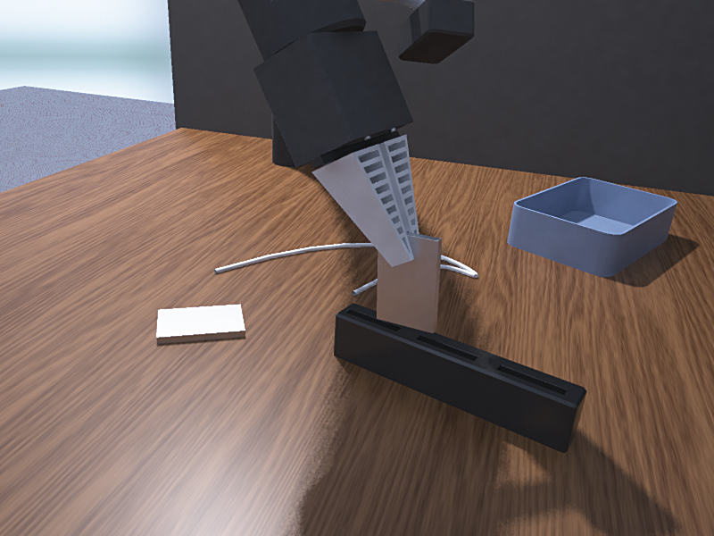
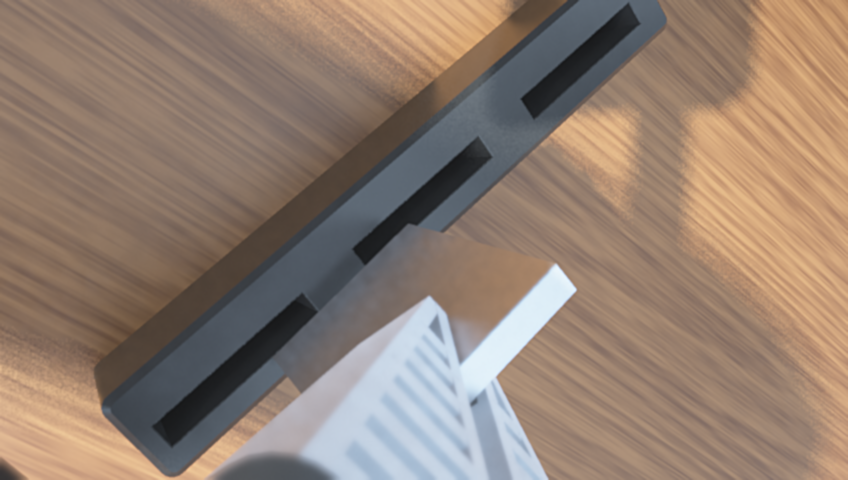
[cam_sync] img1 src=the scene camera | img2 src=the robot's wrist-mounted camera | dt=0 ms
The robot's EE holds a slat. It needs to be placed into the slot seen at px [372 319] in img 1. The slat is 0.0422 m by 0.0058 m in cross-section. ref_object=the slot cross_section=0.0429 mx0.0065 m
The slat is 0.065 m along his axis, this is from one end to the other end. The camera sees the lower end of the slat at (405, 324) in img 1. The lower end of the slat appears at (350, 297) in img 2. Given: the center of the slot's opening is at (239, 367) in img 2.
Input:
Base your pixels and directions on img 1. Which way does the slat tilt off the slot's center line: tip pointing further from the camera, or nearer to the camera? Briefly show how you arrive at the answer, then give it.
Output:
If it were straight, the slat would be seen about 61° from end-on
It's seen about 63° from end-on
Its back end leans 63 - 61 = 2° further from the camera, so its tip points nearer to the camera
Answer: nearer
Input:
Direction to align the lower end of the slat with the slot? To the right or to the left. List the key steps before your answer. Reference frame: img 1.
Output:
Tip at (405, 324), slot at (372, 319)
Gap along the axis ≈ 7.8 mm
Pushed straight in, it lands at (404, 334)
Its miss has a component of 33.2 px to the right
Scale that way ≈ 1.44 px/mm
Offset = 33.2 / 1.44 = 23.1 mm
Answer: left
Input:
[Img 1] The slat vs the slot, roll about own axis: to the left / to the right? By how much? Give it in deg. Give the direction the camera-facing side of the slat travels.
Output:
4° right
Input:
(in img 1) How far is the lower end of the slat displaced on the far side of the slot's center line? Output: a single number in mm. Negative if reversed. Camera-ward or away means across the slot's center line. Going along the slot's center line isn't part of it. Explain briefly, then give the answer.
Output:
Img 1: tip at (405, 324), slot at (372, 319)
Img 2: tip at (350, 297), slot at (239, 367)
Let g be the gap along the axis, d the offset away from img 1's camera, and s the offset to the right in img 1
s ≈ 23.1 mm
In img 1 it looks -1.2 mm out along the axis: 0.87 g + 0.49 d - 0.01 s = -1.2
In img 2 it looks 5.7 mm out along the axis: 0.3 g - 0.85 d - 0.43 s = 5.7
Solving: g = 7.7 mm, d = -15.7 mm
Answer: -15.7
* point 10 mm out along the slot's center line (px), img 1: (373, 307)
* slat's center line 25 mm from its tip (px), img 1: (407, 290)
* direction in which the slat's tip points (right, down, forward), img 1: [-0.01, 0.92, 0.38]
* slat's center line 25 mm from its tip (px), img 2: (386, 320)
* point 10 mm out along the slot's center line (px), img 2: (249, 378)
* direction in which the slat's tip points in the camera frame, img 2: [-0.37, -0.11, 0.92]
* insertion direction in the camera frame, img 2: [-0.42, -0.07, 0.90]
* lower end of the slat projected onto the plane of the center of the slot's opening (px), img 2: (338, 293)
